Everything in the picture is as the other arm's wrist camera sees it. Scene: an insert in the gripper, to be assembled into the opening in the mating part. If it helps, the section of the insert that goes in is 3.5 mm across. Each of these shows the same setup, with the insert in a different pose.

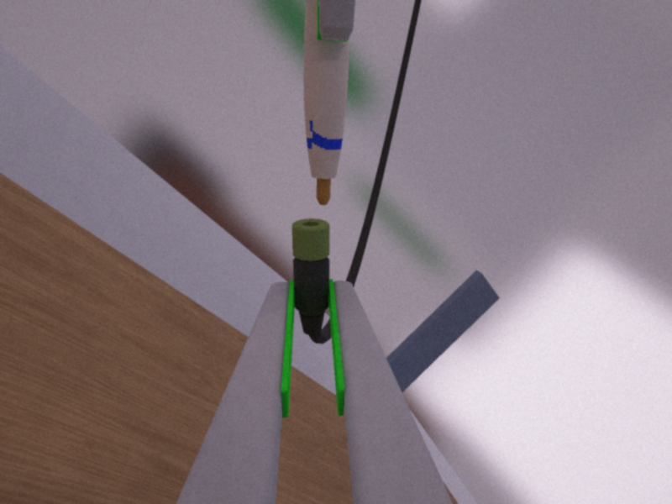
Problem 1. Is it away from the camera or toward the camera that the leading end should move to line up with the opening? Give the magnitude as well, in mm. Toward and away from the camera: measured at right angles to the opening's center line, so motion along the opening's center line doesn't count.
Toward, 4.5 mm

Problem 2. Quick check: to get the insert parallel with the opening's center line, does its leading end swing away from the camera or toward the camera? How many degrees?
Away, 3 degrees

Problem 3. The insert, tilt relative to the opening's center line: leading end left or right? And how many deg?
Left, 1 degree

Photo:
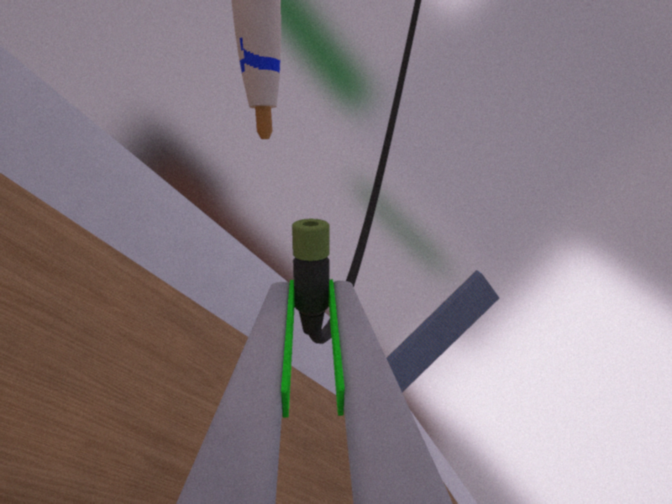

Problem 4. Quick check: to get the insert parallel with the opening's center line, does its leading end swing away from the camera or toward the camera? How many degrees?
Away, 10 degrees

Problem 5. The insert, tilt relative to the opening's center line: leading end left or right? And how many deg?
Right, 1 degree

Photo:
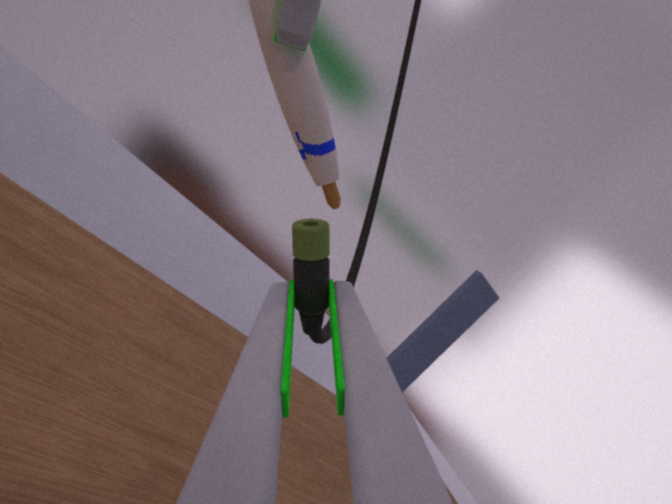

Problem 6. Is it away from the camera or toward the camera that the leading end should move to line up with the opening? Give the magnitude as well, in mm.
Toward, 1.4 mm

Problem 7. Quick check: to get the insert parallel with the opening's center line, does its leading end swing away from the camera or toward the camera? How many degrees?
Toward, 1 degree

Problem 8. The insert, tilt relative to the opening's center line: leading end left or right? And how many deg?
Right, 18 degrees

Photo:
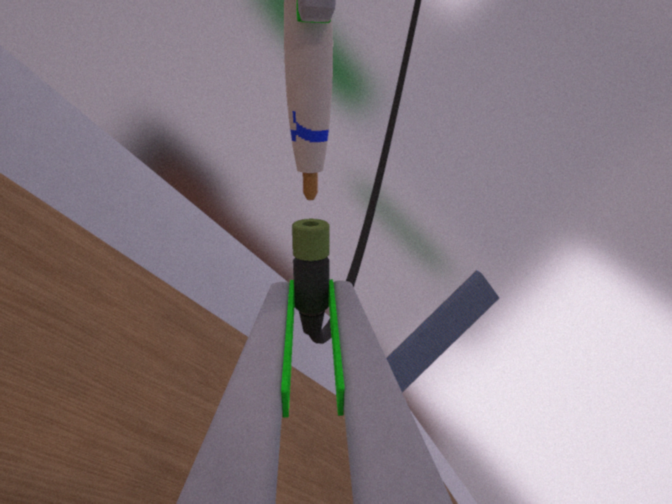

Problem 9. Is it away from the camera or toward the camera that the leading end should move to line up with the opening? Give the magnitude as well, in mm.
0.0 mm

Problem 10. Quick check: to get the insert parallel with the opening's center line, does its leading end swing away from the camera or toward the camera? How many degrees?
0 degrees

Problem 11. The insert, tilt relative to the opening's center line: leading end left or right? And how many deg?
0 degrees

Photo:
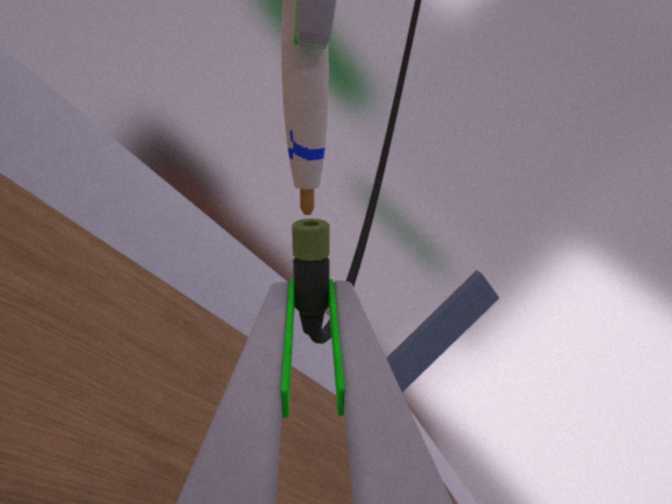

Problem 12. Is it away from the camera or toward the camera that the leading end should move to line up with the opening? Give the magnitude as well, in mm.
Toward, 1.7 mm

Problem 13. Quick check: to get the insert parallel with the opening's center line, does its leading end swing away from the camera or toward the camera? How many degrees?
0 degrees

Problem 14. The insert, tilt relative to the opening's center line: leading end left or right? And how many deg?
0 degrees

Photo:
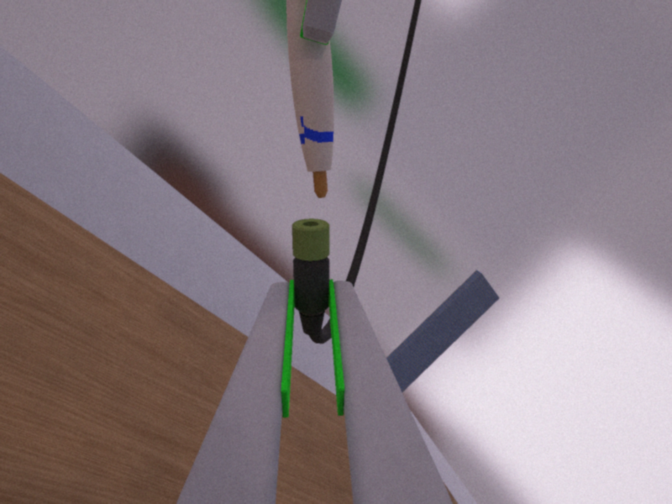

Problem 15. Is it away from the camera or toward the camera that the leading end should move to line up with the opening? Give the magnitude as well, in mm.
Toward, 8.3 mm

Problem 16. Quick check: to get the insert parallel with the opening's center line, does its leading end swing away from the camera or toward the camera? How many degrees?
Away, 7 degrees

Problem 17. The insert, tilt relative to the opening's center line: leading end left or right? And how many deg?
Right, 4 degrees

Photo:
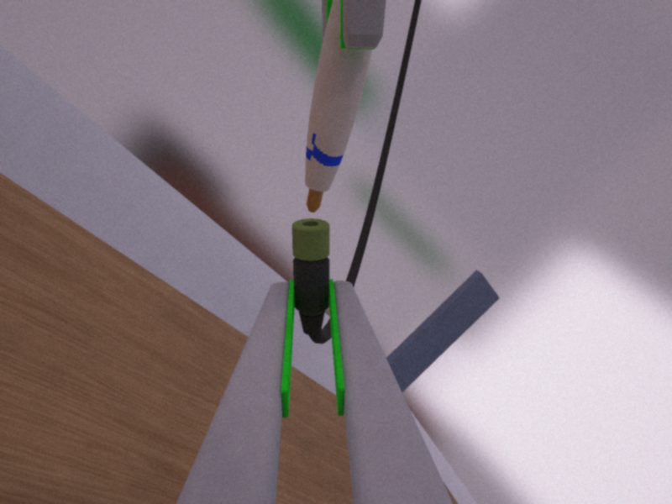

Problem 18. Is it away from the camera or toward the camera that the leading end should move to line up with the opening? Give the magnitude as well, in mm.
Toward, 2.7 mm

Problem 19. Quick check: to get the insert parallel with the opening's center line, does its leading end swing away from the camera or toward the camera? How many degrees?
Toward, 12 degrees

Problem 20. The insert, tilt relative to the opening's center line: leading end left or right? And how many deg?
Left, 11 degrees

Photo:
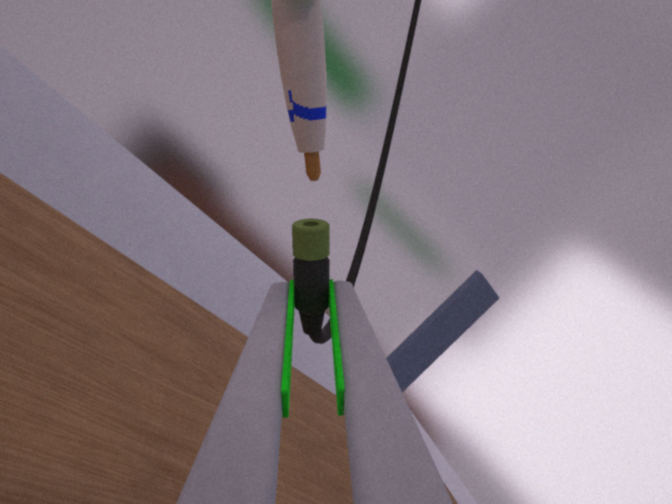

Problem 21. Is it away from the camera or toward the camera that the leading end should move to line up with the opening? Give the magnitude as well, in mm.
Toward, 0.5 mm

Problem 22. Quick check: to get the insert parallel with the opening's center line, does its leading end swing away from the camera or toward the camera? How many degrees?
Away, 1 degree

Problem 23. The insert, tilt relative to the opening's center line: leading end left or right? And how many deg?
Right, 5 degrees
